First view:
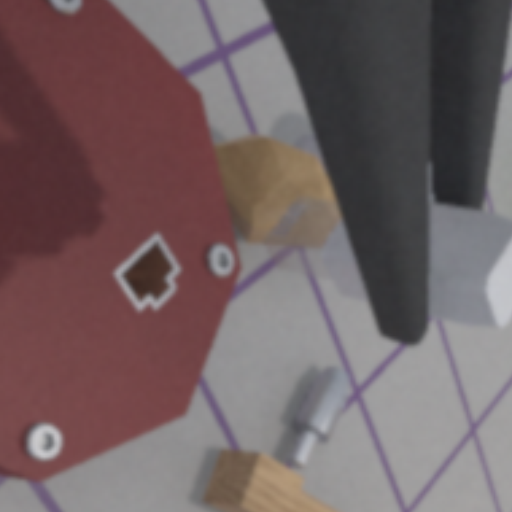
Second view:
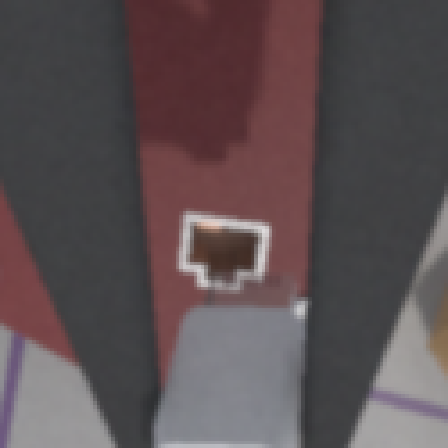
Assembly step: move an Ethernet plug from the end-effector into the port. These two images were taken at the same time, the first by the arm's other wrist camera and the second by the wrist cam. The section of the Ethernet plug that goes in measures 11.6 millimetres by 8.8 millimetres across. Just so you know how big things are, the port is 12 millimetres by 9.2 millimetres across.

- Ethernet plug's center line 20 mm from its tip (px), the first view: [376, 249]
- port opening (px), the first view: [148, 271]
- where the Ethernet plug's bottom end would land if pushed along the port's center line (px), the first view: [145, 241]
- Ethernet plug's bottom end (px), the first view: [287, 232]

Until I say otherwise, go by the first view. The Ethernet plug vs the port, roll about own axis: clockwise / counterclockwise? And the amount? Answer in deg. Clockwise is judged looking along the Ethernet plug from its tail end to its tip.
counterclockwise, 9.0°

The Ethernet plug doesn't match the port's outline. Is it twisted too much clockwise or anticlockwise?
anticlockwise

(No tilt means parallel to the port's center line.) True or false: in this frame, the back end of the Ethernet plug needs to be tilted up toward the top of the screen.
True

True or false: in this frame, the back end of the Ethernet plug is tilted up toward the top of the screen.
False
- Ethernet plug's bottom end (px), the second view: [254, 295]
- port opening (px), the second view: [224, 247]
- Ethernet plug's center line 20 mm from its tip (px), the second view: [241, 368]
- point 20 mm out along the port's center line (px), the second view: [224, 285]
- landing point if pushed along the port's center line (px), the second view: [248, 221]

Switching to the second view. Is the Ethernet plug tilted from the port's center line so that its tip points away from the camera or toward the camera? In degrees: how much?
toward, 8.4°

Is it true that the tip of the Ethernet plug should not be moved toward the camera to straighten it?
Yes
